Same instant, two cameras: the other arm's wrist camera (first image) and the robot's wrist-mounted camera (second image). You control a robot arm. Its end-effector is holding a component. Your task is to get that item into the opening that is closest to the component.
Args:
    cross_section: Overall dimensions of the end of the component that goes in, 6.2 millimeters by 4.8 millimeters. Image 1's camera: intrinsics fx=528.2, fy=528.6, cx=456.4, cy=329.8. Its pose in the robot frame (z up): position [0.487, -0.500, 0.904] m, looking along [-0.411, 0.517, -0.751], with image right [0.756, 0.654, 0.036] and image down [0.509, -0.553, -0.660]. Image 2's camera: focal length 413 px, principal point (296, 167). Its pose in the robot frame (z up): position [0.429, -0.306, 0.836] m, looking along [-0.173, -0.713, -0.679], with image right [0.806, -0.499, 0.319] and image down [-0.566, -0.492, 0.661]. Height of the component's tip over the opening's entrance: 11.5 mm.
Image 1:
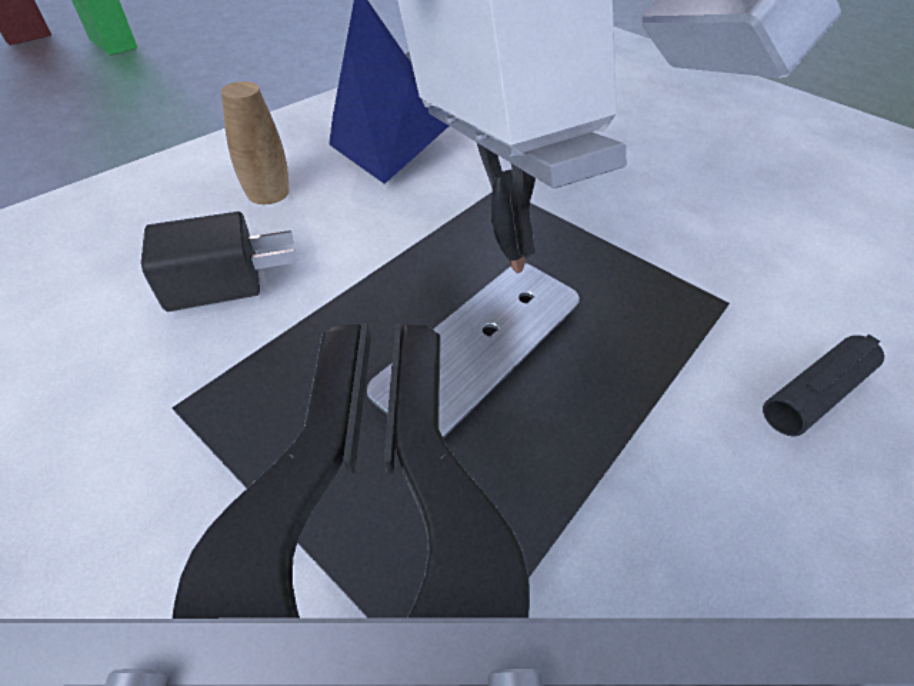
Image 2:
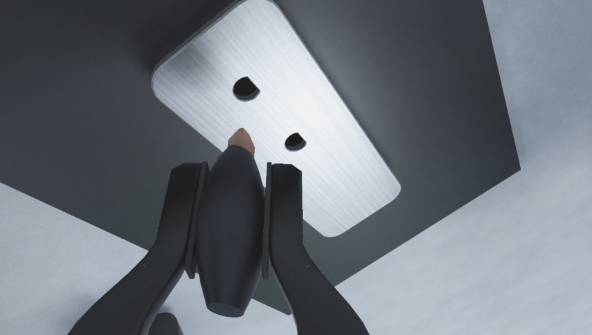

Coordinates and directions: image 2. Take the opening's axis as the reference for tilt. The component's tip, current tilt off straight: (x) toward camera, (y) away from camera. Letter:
x
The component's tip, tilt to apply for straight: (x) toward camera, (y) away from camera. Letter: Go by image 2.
y
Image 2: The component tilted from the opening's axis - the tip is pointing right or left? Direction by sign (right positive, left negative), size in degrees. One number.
20
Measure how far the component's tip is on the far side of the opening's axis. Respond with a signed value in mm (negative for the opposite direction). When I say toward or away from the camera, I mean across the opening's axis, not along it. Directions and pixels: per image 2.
2
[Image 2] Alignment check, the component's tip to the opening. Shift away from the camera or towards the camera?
Towards
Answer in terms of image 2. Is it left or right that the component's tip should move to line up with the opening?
Right
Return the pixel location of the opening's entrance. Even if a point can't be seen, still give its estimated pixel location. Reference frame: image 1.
(526, 297)
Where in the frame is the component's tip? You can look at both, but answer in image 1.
(519, 271)
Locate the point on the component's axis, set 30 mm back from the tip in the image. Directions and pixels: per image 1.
(507, 199)
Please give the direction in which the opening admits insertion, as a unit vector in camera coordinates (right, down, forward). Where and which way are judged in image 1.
[-0.04, 0.66, 0.75]
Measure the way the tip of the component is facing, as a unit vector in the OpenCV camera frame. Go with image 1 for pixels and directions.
[0.20, 0.82, 0.54]
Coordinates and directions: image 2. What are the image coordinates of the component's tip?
(243, 132)
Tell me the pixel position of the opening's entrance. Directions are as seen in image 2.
(247, 89)
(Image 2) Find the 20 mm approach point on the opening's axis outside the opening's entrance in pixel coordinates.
(270, 140)
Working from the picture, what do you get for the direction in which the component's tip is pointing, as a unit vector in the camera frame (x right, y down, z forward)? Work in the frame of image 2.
[0.00, -0.80, 0.61]
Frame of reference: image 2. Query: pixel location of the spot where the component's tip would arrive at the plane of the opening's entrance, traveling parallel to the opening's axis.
(232, 103)
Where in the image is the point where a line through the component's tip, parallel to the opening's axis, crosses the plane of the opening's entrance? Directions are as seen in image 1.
(515, 292)
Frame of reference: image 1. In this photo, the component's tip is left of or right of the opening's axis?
Left
